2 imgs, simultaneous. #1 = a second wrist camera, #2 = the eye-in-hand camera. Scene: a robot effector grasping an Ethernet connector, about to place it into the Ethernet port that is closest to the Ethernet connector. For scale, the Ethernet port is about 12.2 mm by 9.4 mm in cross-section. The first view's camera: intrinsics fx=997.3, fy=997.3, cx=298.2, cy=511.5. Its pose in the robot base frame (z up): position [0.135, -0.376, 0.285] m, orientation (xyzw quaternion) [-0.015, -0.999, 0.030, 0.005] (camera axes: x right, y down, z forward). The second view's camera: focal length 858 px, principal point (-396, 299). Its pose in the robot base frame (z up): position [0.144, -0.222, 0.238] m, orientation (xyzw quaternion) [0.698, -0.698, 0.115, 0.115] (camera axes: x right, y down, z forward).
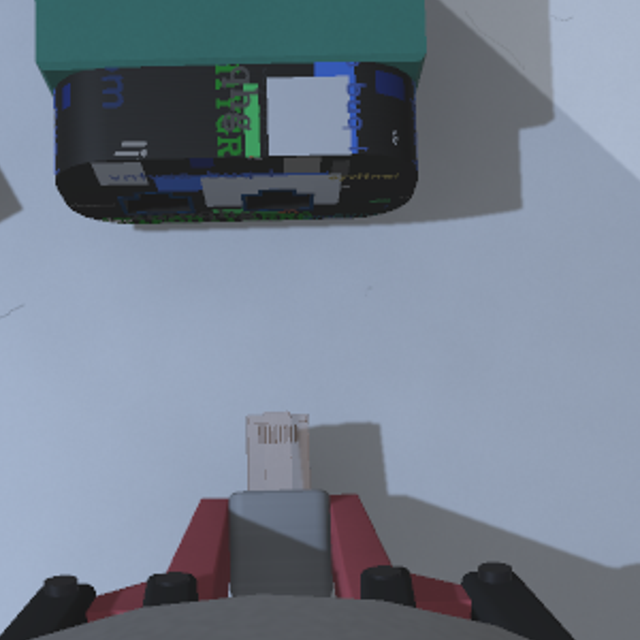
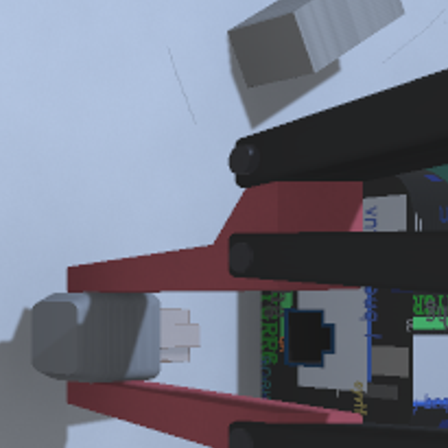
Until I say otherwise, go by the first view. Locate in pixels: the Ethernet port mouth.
(277, 202)

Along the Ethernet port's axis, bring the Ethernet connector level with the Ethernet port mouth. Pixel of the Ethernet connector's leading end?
(271, 202)

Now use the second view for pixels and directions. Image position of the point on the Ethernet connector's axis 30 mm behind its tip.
(84, 336)

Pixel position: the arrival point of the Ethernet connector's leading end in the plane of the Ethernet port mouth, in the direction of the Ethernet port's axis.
(303, 332)

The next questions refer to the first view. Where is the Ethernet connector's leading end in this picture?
(277, 418)

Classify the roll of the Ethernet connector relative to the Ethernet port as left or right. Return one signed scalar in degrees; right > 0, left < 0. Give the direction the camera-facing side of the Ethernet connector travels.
0

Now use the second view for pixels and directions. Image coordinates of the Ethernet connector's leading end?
(175, 334)

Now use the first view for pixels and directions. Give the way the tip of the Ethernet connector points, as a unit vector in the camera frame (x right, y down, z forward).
[-0.03, -0.99, 0.16]

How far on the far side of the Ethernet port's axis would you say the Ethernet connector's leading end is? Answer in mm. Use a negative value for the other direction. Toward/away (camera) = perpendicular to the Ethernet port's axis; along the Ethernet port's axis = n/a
+0.2

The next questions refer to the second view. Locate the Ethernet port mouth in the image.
(304, 337)

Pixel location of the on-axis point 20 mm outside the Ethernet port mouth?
(245, 338)

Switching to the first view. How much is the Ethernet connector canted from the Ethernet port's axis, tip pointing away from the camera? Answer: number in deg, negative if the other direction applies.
+6

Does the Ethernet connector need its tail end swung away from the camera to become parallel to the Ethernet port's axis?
yes

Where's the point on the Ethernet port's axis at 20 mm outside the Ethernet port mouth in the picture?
(280, 304)

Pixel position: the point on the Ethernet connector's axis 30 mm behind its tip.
(281, 575)

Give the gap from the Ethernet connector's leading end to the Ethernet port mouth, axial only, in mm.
41.9 mm
